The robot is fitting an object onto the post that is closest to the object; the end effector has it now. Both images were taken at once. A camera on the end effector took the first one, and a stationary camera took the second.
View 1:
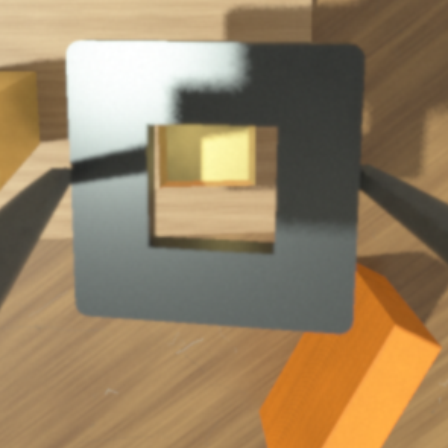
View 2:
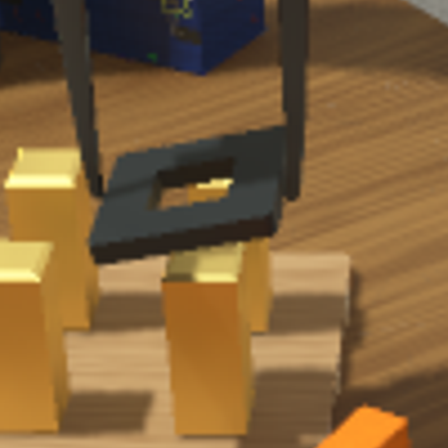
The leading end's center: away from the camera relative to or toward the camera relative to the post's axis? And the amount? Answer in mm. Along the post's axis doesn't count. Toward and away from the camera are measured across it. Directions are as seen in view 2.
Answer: toward, 4.0 mm
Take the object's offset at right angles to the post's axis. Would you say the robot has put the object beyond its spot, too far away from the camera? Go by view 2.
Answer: No
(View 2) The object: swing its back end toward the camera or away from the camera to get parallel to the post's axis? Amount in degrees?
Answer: toward, 1.7°
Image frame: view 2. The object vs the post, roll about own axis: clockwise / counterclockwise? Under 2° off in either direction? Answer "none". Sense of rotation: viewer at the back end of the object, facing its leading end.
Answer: none
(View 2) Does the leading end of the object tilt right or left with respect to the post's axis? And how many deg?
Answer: right, 11.5°
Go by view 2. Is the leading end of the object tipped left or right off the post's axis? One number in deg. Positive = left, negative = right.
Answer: -11.5
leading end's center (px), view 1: (215, 179)
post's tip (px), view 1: (207, 140)
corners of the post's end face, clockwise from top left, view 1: (165, 101), (248, 99), (248, 179), (167, 181)
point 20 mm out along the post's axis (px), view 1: (213, 159)
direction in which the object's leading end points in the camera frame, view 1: [0.15, -0.19, 0.97]
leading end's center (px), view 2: (197, 204)
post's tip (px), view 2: (203, 257)
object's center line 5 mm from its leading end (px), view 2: (193, 190)
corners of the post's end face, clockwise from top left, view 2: (176, 241), (237, 241), (230, 273), (168, 272)
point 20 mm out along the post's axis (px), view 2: (198, 200)
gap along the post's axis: 20.9 mm
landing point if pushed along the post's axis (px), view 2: (202, 263)
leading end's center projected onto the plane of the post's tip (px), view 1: (208, 157)
